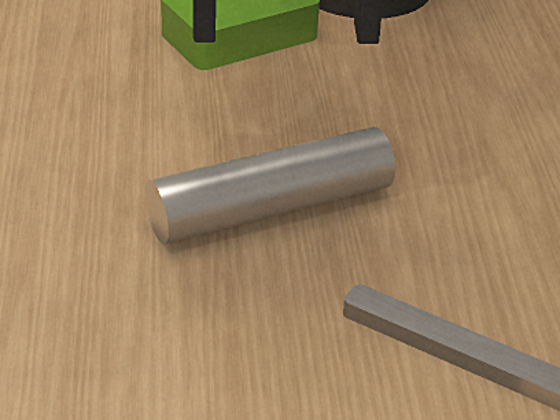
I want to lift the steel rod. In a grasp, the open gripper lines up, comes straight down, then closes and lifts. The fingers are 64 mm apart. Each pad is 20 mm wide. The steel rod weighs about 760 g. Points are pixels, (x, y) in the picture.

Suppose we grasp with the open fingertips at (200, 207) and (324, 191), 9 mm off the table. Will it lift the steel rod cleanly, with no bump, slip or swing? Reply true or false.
false
